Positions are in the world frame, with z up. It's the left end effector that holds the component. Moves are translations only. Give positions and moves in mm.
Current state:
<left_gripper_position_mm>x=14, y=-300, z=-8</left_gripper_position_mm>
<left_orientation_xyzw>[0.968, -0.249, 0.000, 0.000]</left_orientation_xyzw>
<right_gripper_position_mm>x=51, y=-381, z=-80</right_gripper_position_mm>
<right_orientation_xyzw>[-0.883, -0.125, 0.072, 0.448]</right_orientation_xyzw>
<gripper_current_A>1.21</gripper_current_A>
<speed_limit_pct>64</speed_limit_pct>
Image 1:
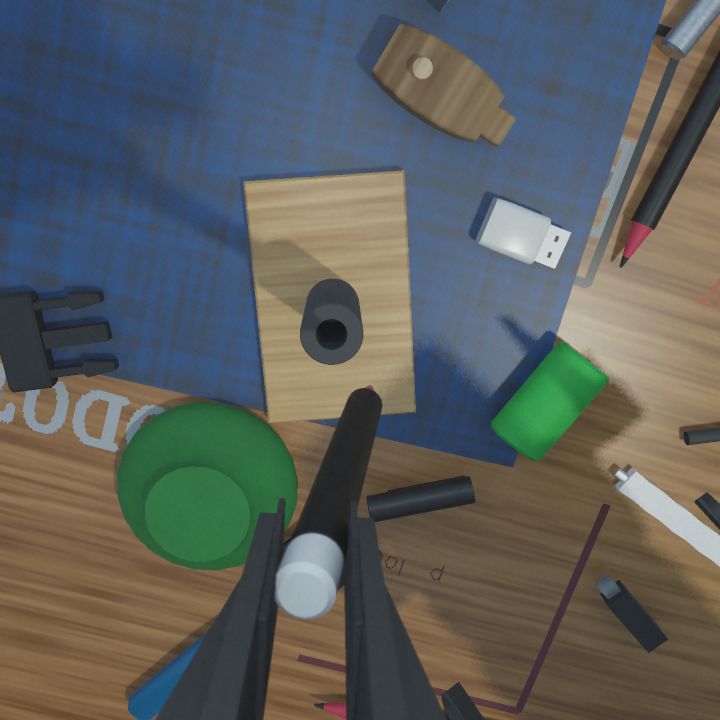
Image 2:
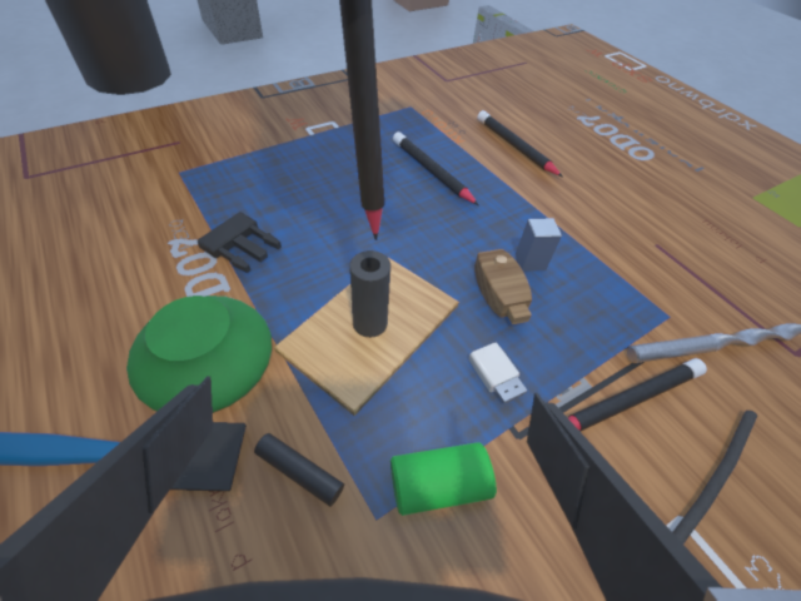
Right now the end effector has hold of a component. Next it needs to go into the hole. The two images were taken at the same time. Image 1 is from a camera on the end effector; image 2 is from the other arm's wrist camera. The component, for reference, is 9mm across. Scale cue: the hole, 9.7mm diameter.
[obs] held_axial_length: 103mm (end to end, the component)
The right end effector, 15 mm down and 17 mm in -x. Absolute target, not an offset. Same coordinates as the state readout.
x=34, y=-381, z=-95
